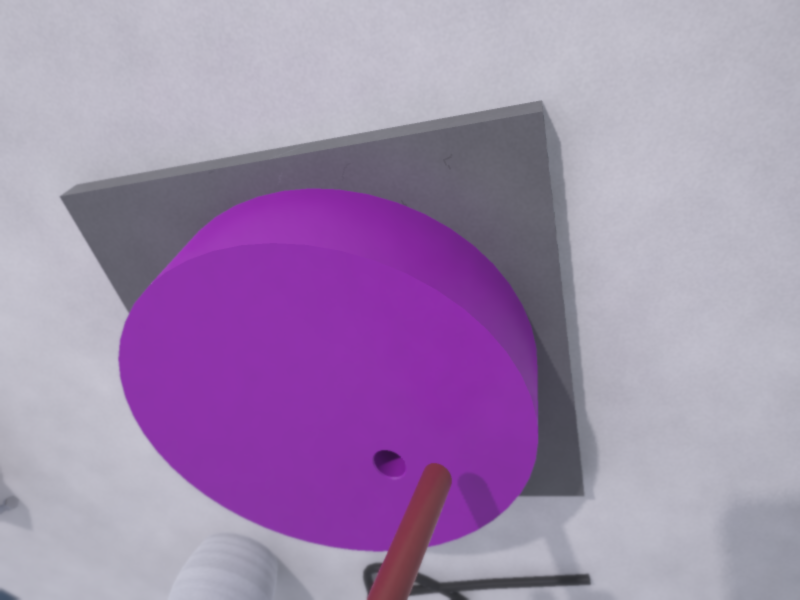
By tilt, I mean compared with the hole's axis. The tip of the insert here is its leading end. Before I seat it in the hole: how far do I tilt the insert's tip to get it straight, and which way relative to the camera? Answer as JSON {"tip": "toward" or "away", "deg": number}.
{"tip": "toward", "deg": 2}
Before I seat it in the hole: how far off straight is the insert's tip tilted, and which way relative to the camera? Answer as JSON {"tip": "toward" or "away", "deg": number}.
{"tip": "away", "deg": 2}
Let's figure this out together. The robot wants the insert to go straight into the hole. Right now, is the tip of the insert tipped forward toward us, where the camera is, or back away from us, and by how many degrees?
Back away from us, 2 degrees.
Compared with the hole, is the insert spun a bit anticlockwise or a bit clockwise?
clockwise
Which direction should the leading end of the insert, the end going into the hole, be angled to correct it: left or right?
left
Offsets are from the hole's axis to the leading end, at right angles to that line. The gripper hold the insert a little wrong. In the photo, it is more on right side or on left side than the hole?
Right side
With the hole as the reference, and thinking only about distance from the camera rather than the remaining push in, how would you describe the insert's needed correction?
Further from the camera
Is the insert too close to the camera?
Yes.
